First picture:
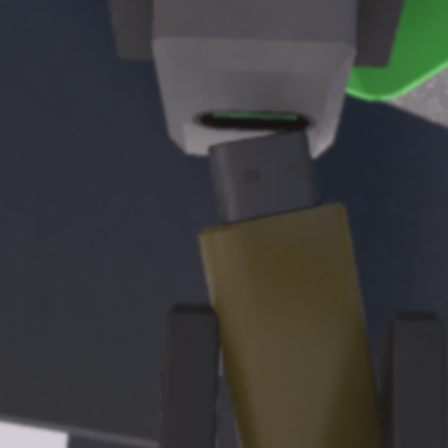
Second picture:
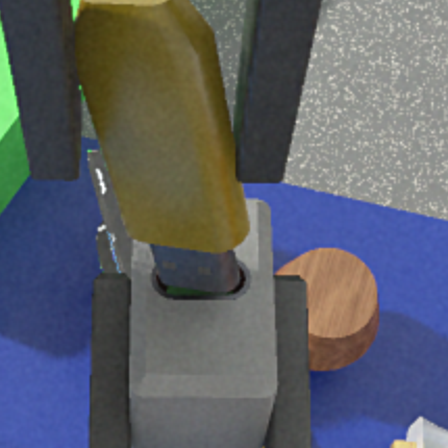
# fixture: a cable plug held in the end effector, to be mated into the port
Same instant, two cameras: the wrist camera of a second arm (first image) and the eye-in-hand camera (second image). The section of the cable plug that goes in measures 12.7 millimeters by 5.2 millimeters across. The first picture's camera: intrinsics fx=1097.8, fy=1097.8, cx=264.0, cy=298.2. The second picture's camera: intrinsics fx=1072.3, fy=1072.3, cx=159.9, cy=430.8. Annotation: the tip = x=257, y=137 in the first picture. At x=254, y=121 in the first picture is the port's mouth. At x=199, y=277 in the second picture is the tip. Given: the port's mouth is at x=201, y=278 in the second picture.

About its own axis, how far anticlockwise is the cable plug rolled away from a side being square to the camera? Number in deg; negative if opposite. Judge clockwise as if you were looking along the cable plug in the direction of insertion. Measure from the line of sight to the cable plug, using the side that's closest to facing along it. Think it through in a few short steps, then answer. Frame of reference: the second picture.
Across its tip, its midline runs from x=161, y=271 to x=238, y=284
Square to the camera, that would run from x=158, y=288 to x=240, y=267
So it's rolled about 32° clockwise
So: -32
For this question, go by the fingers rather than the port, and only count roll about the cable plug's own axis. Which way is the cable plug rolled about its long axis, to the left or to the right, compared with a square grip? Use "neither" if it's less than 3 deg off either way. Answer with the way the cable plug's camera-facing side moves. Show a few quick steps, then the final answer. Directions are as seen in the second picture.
Across its tip, its midline runs from x=161, y=271 to x=238, y=284
Square in the fingers, that would run from x=157, y=284 to x=241, y=271
So it's rolled about 24° to the left
So: left
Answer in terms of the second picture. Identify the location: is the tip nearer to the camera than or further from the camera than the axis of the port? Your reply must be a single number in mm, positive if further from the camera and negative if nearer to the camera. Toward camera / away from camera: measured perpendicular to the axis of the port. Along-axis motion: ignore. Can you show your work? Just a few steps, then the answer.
The second picture: tip at x=199, y=277, port at x=201, y=278
The first picture: tip at x=257, y=137, port at x=254, y=121
Let g be the gap along the axis, d the offset away from the second picture's camera, and s the offset to the right in the second picture
s ≈ -0.2 mm
In the second picture it looks 0.0 mm out along the axis: 0.52 g + 0.85 d = 0.0
In the first picture it looks 1.9 mm out along the axis: 0.94 g + 0.33 d - 0.03 s = 1.9
Solving: g = 2.6 mm, d = -1.6 mm
So: -1.6
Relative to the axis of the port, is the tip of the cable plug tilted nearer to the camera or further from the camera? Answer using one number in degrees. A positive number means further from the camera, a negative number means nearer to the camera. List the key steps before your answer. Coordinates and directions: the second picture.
If it were straight, the cable plug would be seen about 32° from end-on
It's seen about 47° from end-on
Its tail end leans 47 - 32 = 15° further from the camera, so its tip points nearer to the camera
So: -15
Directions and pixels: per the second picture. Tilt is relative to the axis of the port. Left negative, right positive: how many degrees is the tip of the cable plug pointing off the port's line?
14°
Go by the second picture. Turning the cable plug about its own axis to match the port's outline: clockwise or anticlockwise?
anticlockwise
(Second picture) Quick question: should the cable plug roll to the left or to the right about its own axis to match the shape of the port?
right
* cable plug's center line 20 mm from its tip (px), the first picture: x=287, y=301
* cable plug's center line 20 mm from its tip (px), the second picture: x=172, y=170
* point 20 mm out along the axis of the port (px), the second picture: x=207, y=199
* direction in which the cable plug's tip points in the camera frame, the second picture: [0.21, 0.61, 0.76]
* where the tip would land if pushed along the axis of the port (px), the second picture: x=198, y=286
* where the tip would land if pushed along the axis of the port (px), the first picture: x=257, y=117
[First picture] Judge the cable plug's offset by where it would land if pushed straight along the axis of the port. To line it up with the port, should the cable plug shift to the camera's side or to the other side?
the other side
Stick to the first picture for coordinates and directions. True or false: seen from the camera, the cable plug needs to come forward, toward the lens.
False
